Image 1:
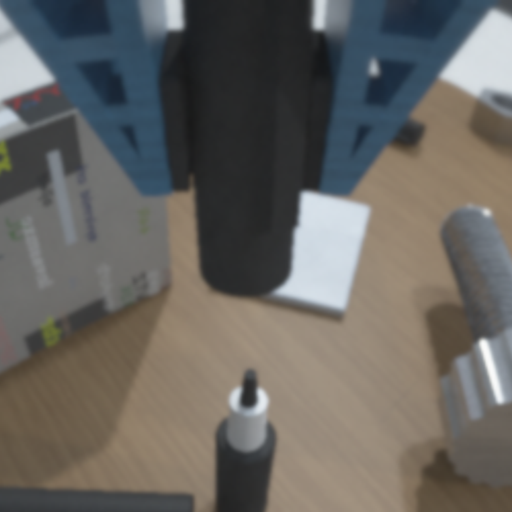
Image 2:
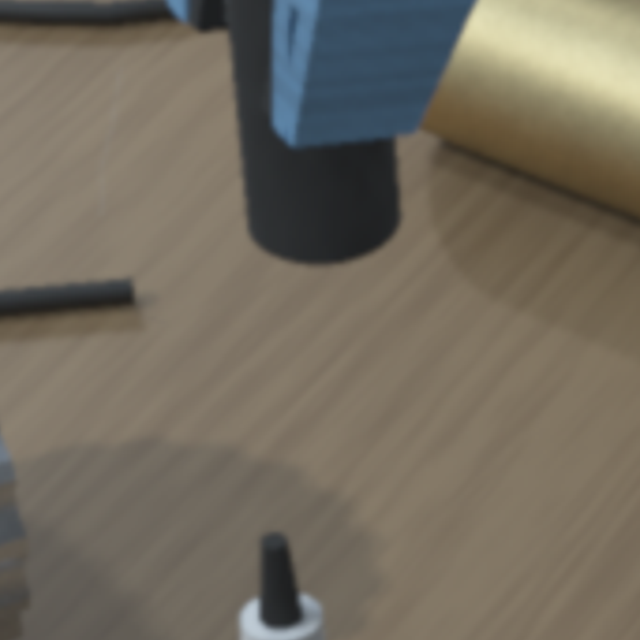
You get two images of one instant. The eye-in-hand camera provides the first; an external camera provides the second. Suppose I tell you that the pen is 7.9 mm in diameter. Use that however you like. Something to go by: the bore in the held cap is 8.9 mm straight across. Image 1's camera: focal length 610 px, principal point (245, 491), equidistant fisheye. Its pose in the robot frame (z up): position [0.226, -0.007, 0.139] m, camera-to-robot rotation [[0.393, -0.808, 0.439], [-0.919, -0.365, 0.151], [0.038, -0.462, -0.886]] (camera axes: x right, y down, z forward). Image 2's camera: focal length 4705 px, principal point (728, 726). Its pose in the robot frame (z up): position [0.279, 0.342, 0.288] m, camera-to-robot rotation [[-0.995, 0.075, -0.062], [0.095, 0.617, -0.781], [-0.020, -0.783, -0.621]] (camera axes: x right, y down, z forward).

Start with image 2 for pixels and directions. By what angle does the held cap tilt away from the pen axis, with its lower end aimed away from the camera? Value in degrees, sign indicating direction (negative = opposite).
2
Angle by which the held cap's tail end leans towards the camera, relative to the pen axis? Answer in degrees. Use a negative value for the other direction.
2
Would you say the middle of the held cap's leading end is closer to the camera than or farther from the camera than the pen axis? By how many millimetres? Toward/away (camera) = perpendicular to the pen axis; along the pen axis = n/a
0 mm
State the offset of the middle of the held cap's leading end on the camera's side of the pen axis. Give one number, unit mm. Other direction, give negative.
0
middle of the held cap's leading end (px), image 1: (245, 268)
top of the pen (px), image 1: (250, 373)
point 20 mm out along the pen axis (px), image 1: (256, 294)
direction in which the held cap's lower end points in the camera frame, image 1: [0.00, 0.47, 0.88]
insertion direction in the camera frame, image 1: [-0.04, 0.46, 0.89]
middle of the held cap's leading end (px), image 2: (324, 223)
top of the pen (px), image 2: (274, 540)
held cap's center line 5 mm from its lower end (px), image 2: (320, 172)
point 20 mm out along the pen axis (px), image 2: (254, 345)
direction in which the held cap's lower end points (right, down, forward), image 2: [0.01, 0.76, 0.65]
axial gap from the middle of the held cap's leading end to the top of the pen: 31 mm
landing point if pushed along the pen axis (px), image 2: (351, 530)
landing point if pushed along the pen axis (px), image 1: (238, 401)
